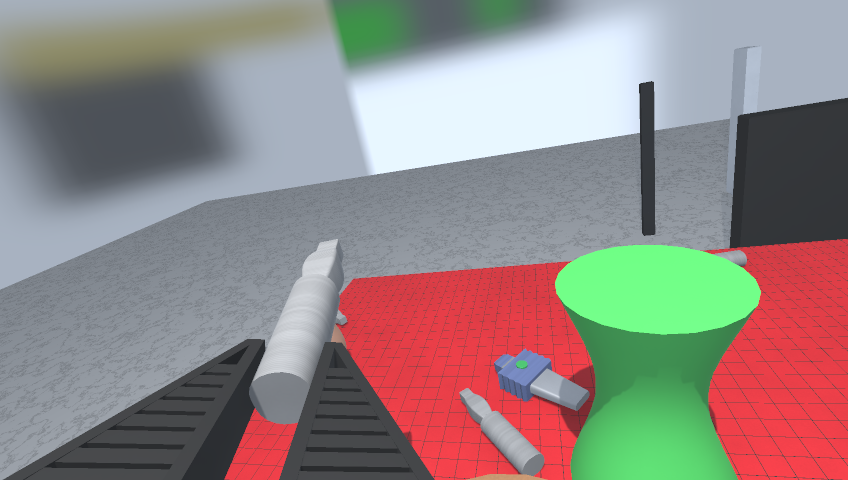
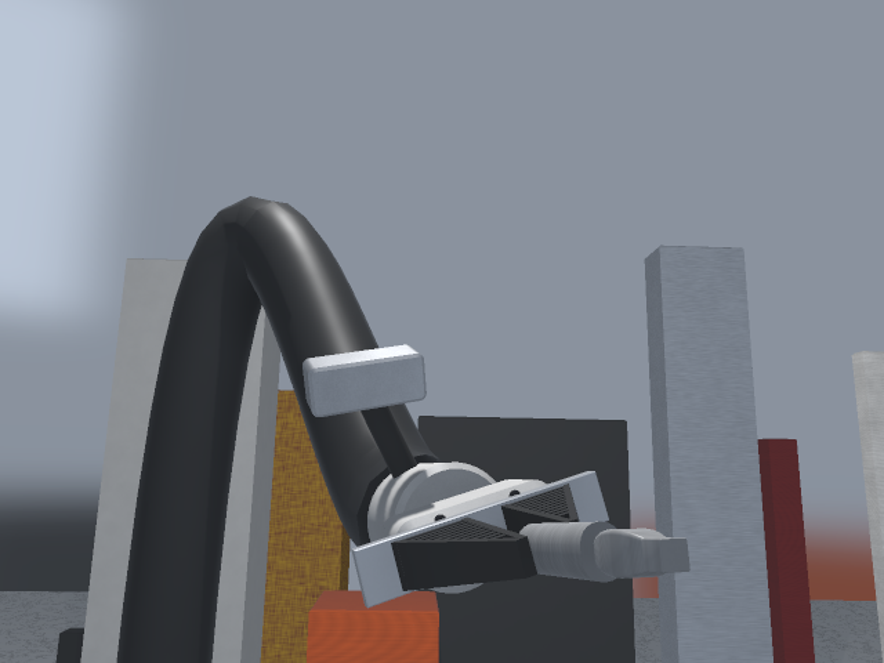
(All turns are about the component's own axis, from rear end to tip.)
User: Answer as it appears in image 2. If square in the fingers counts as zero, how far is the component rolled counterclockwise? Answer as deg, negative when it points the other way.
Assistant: -16

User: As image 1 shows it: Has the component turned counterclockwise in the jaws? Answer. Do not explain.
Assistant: Yes

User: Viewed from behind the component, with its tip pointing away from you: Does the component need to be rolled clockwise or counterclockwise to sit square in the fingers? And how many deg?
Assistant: Clockwise, 16 degrees
